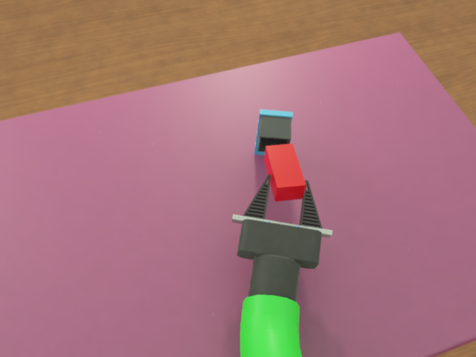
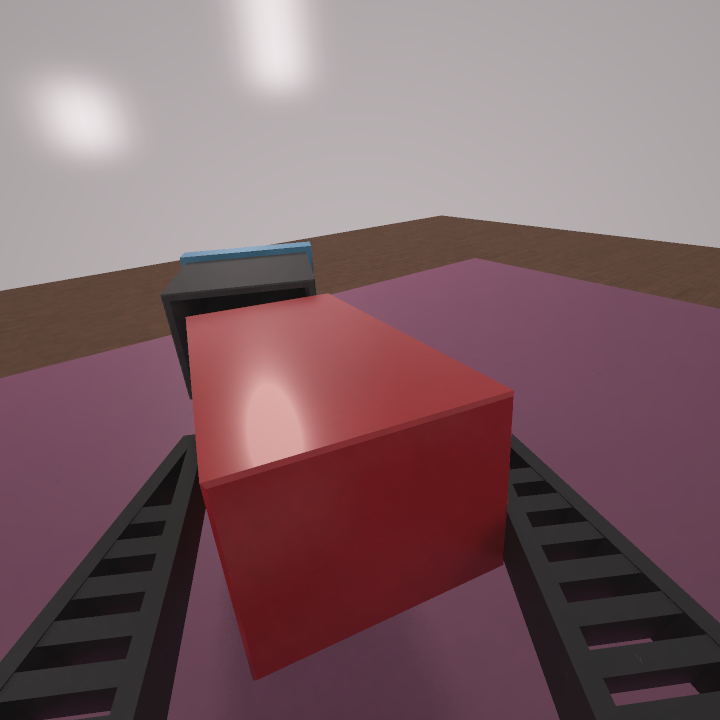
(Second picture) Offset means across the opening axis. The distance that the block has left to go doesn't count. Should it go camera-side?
No.
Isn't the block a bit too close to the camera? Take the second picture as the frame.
Yes
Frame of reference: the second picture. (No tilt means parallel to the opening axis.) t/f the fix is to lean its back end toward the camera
false
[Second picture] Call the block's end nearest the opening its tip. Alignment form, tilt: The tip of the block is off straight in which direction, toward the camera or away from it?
The tip is off straight by 8.6° away from the camera.
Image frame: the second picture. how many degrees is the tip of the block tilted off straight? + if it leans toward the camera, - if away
-8.6°
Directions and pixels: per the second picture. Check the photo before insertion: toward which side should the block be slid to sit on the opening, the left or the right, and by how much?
The left, 5.3 mm
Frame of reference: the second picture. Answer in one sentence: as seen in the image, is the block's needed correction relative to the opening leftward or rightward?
Its needed correction is leftward.
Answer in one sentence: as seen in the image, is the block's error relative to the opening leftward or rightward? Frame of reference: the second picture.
Its error is rightward.
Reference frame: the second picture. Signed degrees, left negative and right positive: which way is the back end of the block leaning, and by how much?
+11.0°
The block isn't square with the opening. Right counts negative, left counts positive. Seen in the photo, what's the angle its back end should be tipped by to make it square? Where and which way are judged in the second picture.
11.0°
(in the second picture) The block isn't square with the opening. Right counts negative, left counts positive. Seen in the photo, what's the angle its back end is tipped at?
-11.0°
